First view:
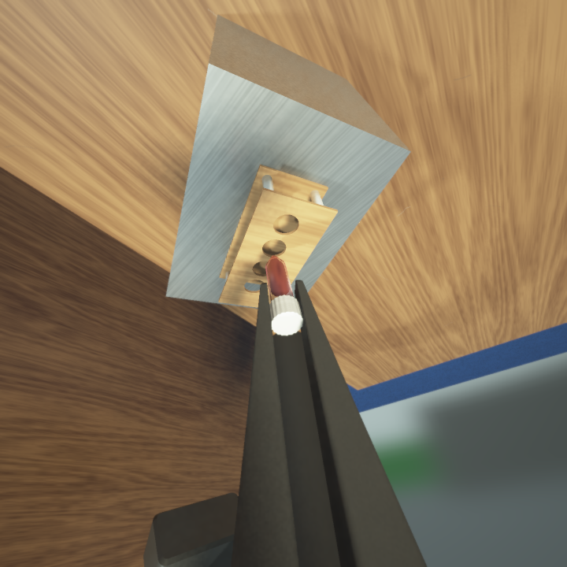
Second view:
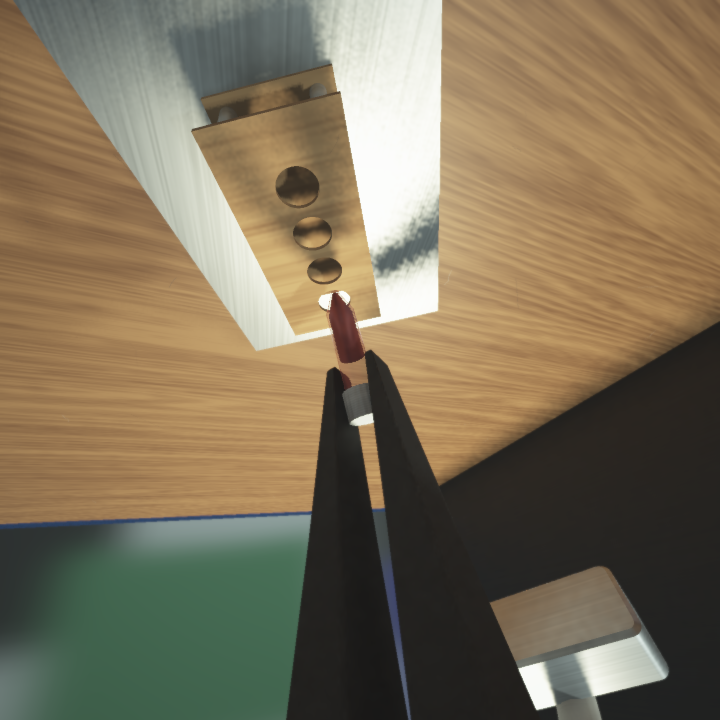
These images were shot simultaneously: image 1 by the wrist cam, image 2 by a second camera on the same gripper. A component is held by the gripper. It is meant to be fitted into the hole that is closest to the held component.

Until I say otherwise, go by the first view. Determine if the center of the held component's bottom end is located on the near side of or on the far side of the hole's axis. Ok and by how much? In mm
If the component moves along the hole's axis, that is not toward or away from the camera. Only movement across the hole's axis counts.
3 mm to the near side
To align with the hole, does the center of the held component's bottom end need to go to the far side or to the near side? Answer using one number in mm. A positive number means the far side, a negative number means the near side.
3
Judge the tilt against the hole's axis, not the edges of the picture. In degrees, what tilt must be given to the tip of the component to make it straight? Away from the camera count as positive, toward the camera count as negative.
-13°
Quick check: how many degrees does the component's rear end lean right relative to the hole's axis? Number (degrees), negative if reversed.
2
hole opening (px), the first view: [274, 248]
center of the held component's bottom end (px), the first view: [273, 257]
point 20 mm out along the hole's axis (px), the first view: [278, 277]
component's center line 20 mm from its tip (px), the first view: [278, 281]
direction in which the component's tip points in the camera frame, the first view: [-0.13, -0.58, 0.81]
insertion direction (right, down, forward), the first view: [-0.12, -0.75, 0.65]
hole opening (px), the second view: [324, 271]
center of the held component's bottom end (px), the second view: [334, 292]
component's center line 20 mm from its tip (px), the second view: [348, 342]
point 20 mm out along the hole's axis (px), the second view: [330, 312]
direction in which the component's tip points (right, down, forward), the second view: [-0.25, -0.88, 0.40]
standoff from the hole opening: 9 mm
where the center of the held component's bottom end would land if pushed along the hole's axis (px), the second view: [331, 274]
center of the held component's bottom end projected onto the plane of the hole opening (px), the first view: [271, 244]
